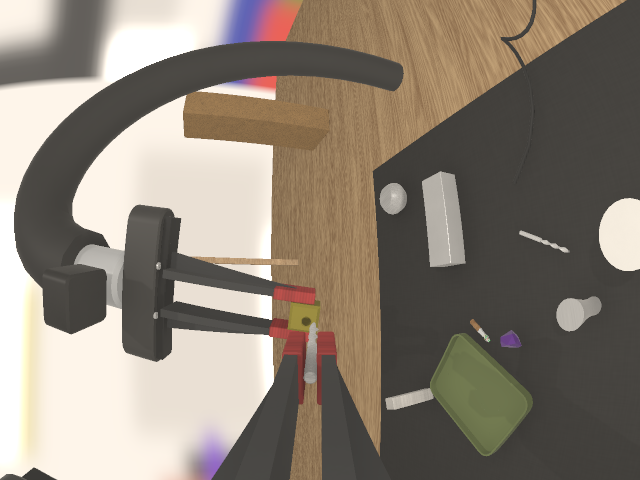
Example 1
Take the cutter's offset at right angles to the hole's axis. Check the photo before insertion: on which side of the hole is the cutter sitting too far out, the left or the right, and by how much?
The right, 4.9 mm
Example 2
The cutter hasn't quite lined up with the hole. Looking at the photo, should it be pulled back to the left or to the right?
It should be pulled back to the left.
